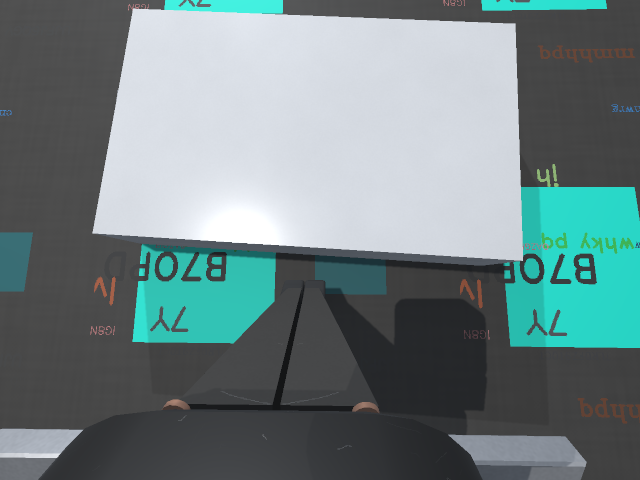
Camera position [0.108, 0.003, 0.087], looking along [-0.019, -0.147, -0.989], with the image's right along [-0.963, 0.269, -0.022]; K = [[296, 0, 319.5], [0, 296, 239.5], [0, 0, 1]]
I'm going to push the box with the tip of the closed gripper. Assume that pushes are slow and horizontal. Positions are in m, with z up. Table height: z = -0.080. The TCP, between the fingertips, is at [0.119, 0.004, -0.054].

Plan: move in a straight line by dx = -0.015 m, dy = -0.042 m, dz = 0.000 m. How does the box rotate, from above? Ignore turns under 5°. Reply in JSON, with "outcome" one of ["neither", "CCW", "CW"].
{"outcome": "neither"}
